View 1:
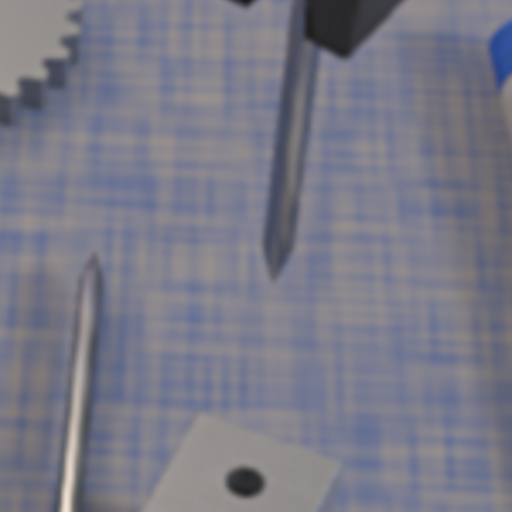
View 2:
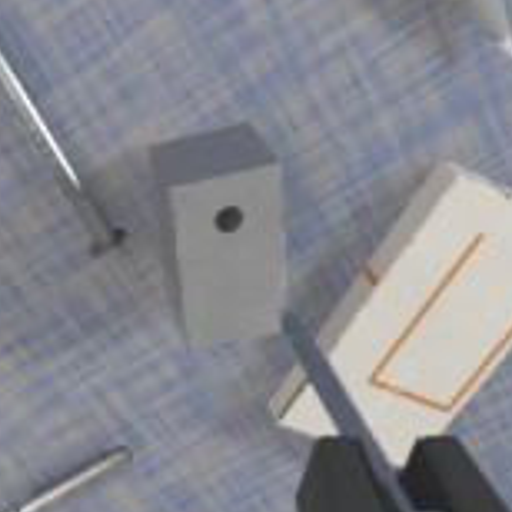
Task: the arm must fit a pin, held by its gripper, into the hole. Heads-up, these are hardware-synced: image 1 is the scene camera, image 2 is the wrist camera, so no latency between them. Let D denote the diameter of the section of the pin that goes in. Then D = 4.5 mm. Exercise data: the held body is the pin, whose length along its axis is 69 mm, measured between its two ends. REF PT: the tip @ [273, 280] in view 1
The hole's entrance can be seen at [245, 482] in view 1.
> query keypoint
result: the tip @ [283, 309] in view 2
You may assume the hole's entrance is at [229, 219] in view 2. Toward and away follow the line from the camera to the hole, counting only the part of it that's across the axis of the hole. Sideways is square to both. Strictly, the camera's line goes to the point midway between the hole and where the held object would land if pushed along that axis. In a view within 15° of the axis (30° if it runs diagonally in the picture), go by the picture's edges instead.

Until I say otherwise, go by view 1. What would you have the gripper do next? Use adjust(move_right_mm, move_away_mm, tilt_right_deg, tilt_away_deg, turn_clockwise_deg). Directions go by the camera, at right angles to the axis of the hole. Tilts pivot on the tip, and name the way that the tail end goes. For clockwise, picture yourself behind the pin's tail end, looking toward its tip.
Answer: adjust(-0.3, -0.5, 0, 0, 0)
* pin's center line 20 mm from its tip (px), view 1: [287, 174]
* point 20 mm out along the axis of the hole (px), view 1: [256, 393]
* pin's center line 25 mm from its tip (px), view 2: [323, 377]
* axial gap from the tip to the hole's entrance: 42.8 mm
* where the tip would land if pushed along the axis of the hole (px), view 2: [229, 217]
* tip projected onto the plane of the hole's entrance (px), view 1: [247, 480]

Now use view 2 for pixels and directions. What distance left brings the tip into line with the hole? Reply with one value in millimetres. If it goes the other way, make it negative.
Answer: 0.3
